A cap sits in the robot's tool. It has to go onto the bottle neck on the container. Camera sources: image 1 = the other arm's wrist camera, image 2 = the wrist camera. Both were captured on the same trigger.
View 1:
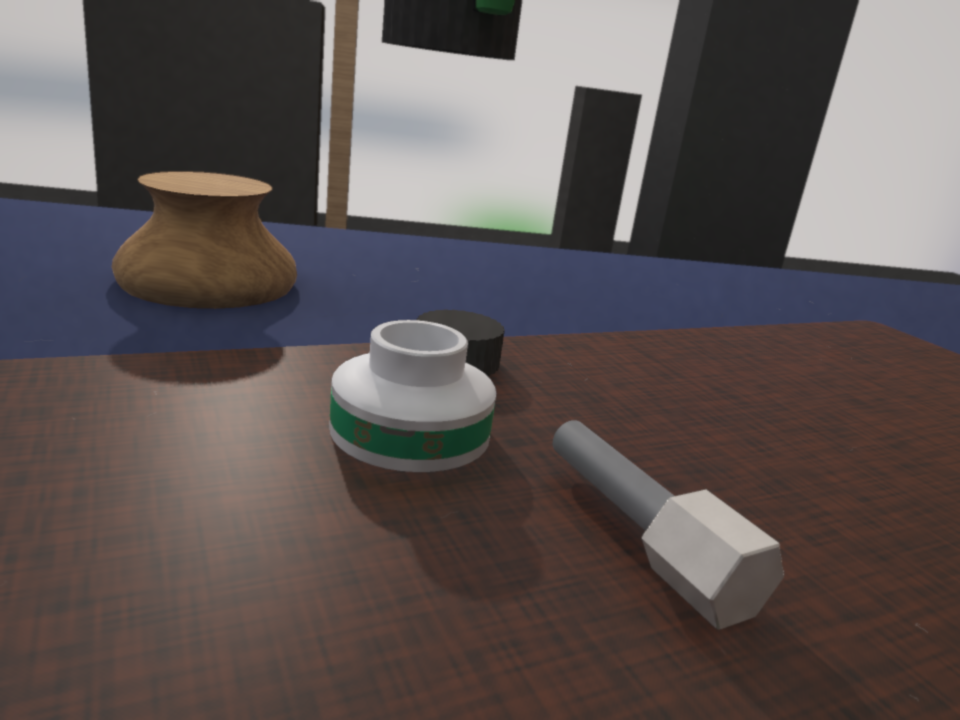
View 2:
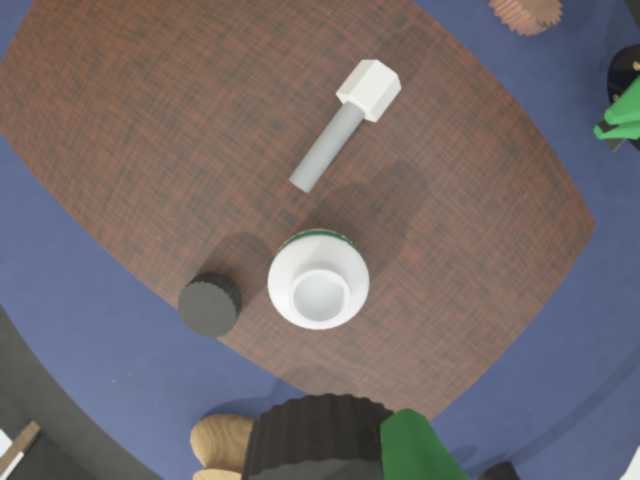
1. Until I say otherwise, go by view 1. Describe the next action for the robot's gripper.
It's lined up and straight, so slide it straight on.
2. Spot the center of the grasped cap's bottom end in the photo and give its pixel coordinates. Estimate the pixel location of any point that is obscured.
(448, 51)
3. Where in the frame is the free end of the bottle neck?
(419, 336)
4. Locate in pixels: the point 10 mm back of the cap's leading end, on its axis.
(452, 9)
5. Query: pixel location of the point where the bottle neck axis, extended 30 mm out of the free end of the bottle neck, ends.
(429, 239)
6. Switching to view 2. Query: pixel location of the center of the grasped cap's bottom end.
(326, 445)
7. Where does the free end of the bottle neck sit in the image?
(319, 298)
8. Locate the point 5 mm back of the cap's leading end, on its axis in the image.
(327, 462)
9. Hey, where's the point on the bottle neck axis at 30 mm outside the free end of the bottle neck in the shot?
(321, 333)
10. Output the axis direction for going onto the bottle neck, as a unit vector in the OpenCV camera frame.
[-0.02, -0.25, 0.97]
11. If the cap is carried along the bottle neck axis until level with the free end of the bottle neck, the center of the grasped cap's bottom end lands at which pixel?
(319, 298)
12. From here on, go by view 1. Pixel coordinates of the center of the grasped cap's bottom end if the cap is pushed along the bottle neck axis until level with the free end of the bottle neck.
(420, 336)
